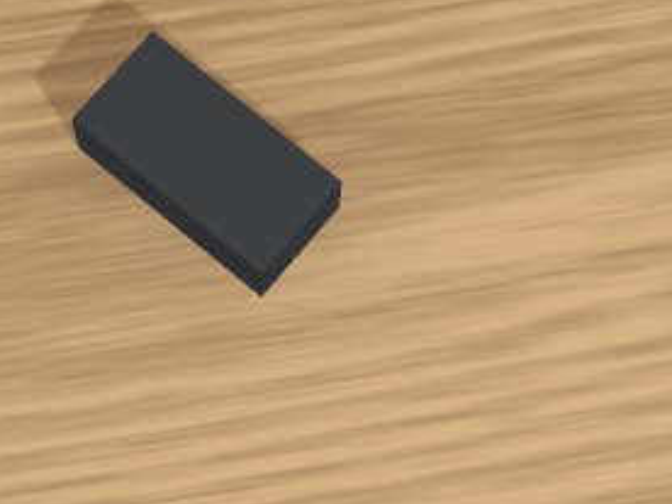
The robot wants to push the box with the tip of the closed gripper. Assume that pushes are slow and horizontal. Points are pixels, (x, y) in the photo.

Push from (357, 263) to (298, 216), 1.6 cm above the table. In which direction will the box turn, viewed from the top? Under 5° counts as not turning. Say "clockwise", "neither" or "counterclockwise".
neither
